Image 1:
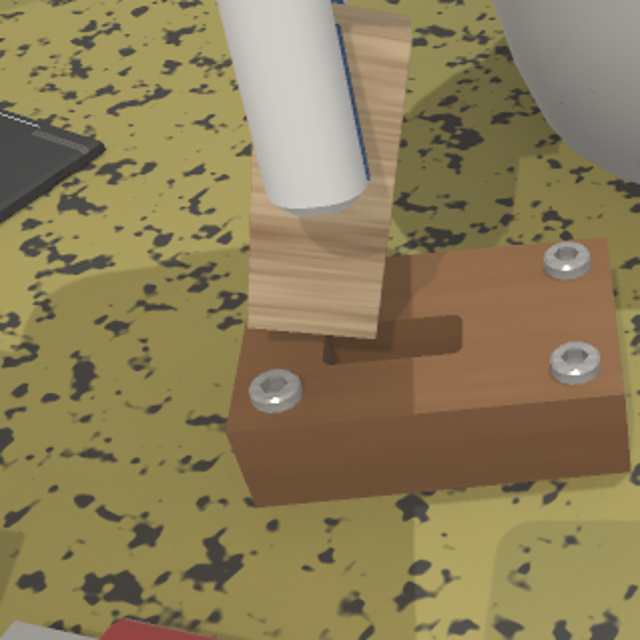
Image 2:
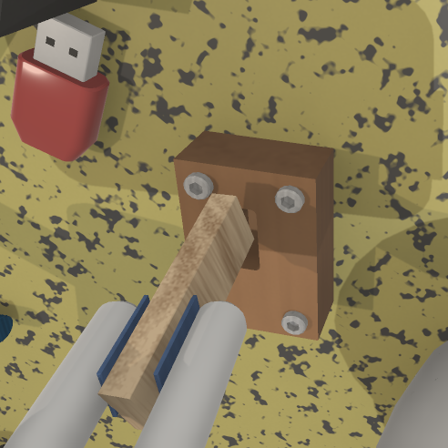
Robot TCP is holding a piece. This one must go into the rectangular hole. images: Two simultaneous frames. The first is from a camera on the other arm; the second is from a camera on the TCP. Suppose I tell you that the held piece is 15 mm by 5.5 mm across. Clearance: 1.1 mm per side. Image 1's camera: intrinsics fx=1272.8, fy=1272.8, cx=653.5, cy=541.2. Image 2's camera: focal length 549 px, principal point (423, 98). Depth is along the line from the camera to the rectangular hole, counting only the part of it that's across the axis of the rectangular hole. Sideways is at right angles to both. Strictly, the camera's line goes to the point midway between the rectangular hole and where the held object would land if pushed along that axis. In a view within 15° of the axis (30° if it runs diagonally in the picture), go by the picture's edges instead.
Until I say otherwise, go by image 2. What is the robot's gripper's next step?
Tilt the piece's tail end 8 degrees to the left and 15 degrees nearer to the camera, pivoting on its tip. Roll it 4 degrees clockwise, as seen from its tail end. Shift the piece 0.0043 m to the right and 0.0080 m further from the camera. Then slide it straight in.
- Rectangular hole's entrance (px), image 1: (393, 339)
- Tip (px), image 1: (312, 319)
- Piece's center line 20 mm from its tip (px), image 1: (323, 178)
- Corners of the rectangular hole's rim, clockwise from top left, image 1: (326, 326), (462, 313), (462, 352), (321, 365)
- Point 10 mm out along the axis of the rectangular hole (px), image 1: (376, 273)
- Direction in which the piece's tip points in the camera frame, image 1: [-0.25, 0.65, 0.71]
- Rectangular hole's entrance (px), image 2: (242, 239)
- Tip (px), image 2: (233, 217)
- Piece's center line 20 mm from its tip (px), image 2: (188, 305)
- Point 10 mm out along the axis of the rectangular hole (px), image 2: (221, 270)
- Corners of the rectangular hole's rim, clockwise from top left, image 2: (222, 205), (255, 210), (260, 271), (229, 266)
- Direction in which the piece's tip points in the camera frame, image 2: [0.16, -0.65, 0.74]
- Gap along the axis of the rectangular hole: 0.0038 m
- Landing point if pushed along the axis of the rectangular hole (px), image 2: (241, 206)
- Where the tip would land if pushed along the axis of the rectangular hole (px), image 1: (320, 343)
